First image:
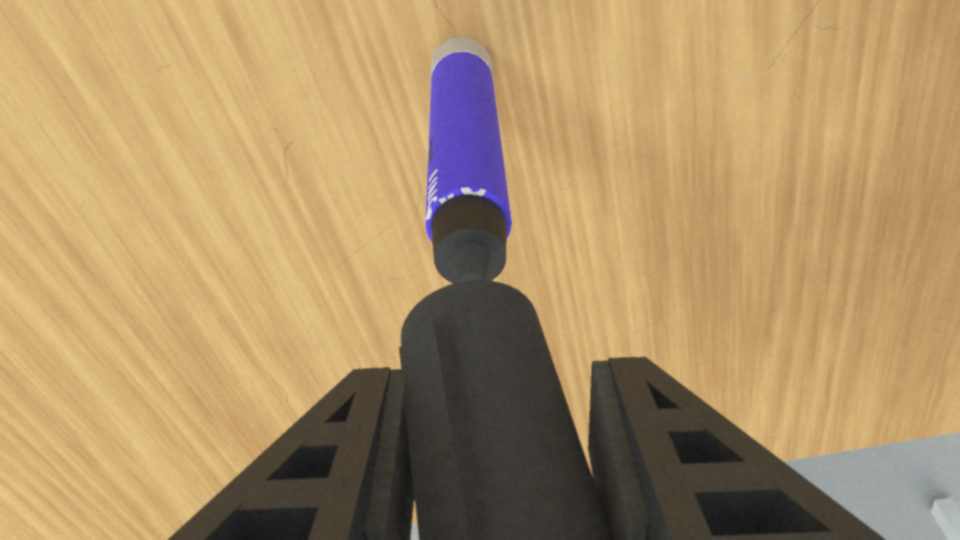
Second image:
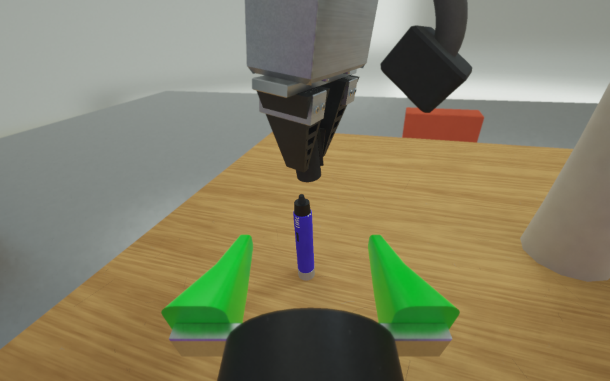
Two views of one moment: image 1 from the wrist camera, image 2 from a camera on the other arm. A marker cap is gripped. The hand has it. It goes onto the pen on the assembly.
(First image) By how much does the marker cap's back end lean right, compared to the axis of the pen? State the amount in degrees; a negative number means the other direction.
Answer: 7

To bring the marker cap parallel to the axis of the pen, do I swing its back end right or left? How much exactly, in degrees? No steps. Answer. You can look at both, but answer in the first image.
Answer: 7 deg left

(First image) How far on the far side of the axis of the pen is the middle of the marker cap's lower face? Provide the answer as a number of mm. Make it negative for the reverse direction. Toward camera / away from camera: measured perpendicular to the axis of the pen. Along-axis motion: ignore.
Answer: -8.2

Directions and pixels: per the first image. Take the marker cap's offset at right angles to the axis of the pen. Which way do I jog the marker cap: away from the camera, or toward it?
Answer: away
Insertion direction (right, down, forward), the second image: [0.04, 0.86, 0.51]
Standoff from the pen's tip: 20.8 mm
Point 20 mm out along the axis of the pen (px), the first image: (475, 367)
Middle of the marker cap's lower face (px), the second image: (309, 175)
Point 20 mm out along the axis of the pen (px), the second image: (300, 174)
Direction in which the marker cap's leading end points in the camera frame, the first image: [-0.17, -0.63, 0.76]

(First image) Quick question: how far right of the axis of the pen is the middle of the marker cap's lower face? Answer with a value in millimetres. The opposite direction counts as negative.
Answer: -0.6
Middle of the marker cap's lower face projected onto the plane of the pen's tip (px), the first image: (466, 244)
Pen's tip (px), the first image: (471, 282)
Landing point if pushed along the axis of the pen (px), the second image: (310, 197)
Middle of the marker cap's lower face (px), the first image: (469, 331)
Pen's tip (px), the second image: (301, 195)
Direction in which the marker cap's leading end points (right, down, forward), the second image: [0.11, 0.79, 0.60]

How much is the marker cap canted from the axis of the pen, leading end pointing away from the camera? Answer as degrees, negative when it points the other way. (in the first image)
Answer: -1

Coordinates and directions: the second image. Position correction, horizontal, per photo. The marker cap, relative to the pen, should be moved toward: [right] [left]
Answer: Left

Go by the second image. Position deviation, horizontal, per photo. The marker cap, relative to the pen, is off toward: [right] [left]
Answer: Right

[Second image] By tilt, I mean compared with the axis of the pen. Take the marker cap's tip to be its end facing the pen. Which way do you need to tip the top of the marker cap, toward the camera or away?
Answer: away

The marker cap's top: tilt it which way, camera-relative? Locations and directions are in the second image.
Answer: Away from the camera.
